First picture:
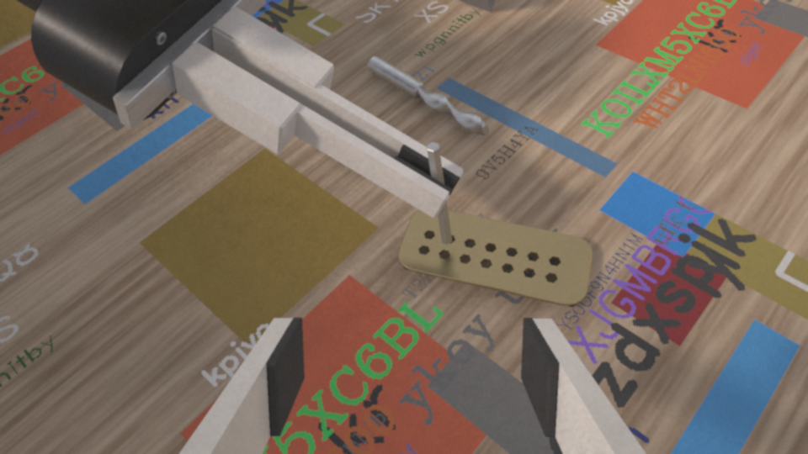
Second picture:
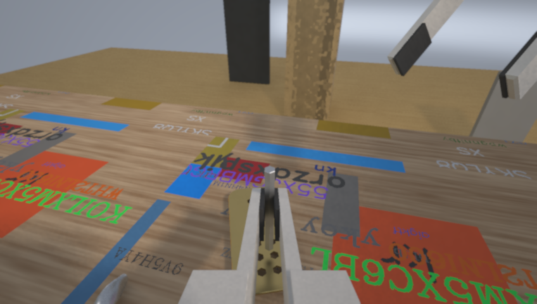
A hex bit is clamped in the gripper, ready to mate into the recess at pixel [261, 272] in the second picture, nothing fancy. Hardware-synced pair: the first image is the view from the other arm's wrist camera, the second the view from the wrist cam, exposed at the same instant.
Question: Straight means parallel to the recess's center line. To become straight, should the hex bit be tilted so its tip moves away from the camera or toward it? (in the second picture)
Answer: It should be tilted so its tip moves toward the camera.
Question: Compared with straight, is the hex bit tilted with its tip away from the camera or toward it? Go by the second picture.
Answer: It's tilted with its tip away from the camera.
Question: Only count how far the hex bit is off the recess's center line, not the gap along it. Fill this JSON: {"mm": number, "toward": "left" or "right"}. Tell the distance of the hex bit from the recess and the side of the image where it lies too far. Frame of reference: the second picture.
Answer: {"mm": 4.4, "toward": "right"}
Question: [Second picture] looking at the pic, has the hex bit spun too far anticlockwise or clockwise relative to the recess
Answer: clockwise
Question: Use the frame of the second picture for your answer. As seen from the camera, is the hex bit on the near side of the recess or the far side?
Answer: far
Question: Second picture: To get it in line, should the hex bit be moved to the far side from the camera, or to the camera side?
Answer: To the camera side, 11.0 mm.
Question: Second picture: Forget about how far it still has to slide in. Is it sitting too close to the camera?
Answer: No
